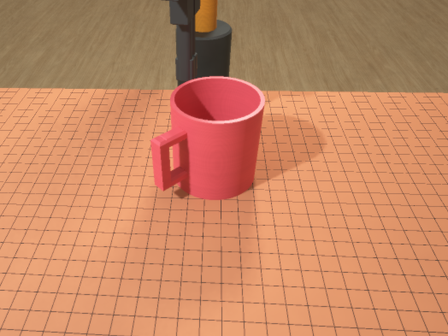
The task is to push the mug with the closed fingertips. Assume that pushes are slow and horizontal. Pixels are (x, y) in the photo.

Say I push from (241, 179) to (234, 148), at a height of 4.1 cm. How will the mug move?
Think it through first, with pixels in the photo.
In the photo, it goes mostly up.
The center of mass is at (210, 146). Projected to the push's height, it's at (210, 139).
The push's line passes right of the center of mass.
Pushing up, right of the center of mass, turns it counterclockwise.
Answer: It slides, and turns counterclockwise by about 20° (seen from above).
